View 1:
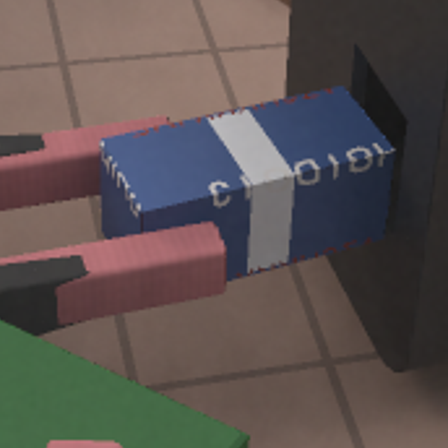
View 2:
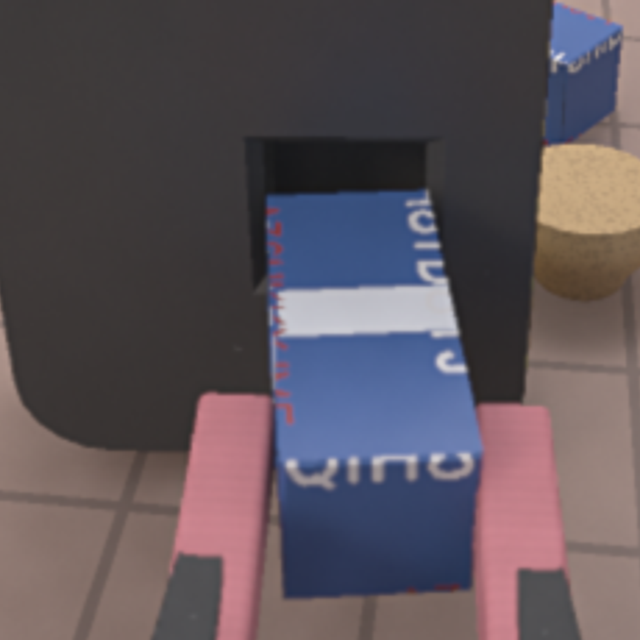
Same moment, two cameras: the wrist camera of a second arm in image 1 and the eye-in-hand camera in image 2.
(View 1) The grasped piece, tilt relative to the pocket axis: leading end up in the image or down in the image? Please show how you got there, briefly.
Leading end at x=365, y=161
30 mm back along its center line: x=189, y=204
If it were straight, that would be at x=182, y=191
The difference has a component of 14.0 px down in the image
At about 6.58 px/mm, that's 14.0 / 6.58 = 2.1 mm
Its back end leans asin(2.1 / 30) = 4° that way, so its leading end points up in the image
Final answer: up
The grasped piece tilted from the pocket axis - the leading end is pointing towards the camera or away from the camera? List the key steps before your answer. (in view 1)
If it were straight, the grasped piece would be seen about 71° from end-on
It's seen about 66° from end-on
Its back end leans 71 - 66 = 5° towards the camera, so its leading end points away from the camera
Final answer: away
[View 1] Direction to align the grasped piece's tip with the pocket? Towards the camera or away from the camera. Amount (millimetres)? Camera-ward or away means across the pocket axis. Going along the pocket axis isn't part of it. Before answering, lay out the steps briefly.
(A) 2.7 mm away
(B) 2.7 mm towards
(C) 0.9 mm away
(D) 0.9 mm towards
View 1: leading end at x=365, y=161, pocket at x=374, y=138
View 2: leading end at x=345, y=255, pocket at x=345, y=218
Let g be the gap along the axis, d the offset away from view 1's camera, and s the offset downward in view 1
s ≈ 3.4 mm
In view 1 it looks 2.0 mm out along the axis: 0.94 g + 0.34 d = 2.0
In view 2 it looks 0.3 mm across the axis (right is positive): -0.74 d + 0.68 s = 0.3
Solving: g = 1.1 mm, d = 2.7 mm
Final answer: B
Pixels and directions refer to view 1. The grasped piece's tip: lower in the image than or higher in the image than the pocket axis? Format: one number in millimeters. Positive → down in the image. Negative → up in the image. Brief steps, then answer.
Leading end at x=365, y=161, pocket at x=374, y=138
Gap along the axis ≈ 1.1 mm
Pushed straight in, it lands at x=371, y=160
Its miss has a component of 21.6 px down in the image
Scale that way ≈ 6.28 px/mm
Offset = 21.6 / 6.28 = 3.4 mm
Final answer: 3.4
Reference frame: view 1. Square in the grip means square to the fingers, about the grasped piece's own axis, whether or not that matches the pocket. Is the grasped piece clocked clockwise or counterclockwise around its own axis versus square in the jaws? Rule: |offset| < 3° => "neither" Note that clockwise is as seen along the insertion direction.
neither
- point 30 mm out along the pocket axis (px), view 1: x=189, y=167
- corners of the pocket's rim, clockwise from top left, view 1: x=358, y=57, x=401, y=123, x=390, y=219, x=349, y=151
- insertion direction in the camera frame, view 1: [0.93, -0.15, 0.34]
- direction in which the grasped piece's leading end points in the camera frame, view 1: [0.88, -0.21, 0.42]
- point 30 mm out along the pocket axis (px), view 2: x=334, y=402
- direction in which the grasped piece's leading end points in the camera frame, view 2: [-0.06, -0.52, 0.85]
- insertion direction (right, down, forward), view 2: [0.05, -0.52, 0.85]
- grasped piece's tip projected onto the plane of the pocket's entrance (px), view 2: x=346, y=249
